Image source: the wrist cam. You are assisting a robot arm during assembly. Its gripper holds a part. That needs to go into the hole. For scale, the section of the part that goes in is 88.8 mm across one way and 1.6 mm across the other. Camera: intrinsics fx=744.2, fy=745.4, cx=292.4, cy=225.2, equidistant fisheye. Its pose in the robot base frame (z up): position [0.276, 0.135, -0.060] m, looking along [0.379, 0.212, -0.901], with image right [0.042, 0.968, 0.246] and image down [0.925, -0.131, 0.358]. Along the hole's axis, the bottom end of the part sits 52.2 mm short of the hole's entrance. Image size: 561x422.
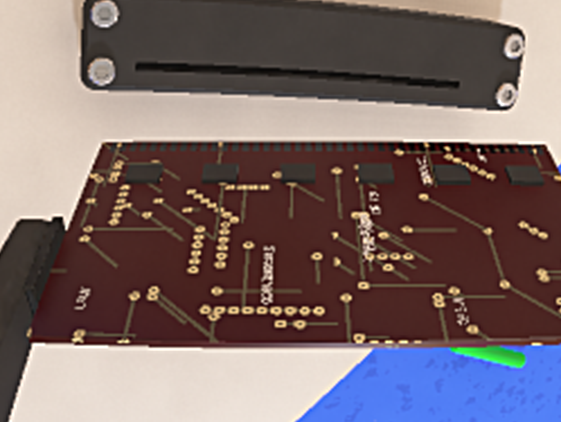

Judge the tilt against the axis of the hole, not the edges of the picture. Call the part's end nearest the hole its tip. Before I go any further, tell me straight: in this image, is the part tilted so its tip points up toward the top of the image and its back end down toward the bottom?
Yes
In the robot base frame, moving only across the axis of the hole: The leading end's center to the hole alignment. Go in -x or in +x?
-x
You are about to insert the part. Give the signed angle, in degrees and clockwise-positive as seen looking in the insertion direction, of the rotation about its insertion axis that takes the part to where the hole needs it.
+8°
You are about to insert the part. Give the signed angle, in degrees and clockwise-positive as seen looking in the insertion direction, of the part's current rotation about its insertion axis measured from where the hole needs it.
-8°
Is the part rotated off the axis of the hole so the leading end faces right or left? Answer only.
right
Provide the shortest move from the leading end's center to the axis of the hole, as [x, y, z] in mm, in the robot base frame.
[-3.9, 10.6, 0.0]
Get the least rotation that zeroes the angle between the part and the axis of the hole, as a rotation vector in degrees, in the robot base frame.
[-15, -15, 0]
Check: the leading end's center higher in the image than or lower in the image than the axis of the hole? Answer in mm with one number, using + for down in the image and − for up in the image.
4.4
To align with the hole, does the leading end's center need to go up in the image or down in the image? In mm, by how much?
4.4 mm up
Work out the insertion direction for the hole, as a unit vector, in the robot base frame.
[0.00, 0.00, -1.00]
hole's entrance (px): [307, 74]
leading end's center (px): [326, 143]
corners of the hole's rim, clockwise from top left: [142, 62], [455, 81], [453, 89], [141, 70]
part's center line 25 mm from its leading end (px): [331, 220]
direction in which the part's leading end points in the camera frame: [0.01, -0.60, 0.80]
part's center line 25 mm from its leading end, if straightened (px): [370, 183]
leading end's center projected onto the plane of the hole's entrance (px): [268, 92]
